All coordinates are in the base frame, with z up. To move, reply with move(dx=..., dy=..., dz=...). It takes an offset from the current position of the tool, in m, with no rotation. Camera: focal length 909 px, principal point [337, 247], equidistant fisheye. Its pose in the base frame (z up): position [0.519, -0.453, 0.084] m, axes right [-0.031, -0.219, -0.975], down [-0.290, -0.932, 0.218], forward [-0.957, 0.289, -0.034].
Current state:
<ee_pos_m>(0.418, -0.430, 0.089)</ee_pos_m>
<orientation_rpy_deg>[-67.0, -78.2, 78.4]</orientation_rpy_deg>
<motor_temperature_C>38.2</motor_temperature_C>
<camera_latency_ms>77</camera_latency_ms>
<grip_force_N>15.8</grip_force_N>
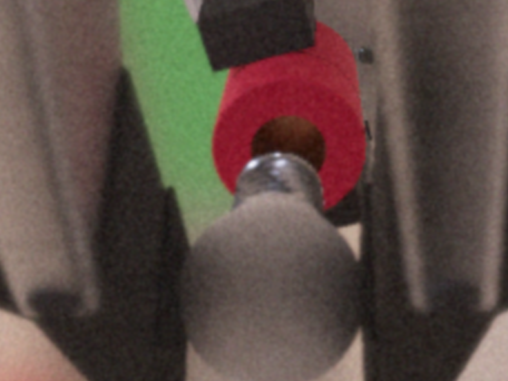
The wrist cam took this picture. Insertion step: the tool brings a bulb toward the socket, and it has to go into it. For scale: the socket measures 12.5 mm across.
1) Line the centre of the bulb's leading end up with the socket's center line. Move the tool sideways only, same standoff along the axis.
move(dx=-0.005, dy=-0.004, dz=0.001)

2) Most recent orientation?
[-67.0, -78.2, 78.4]
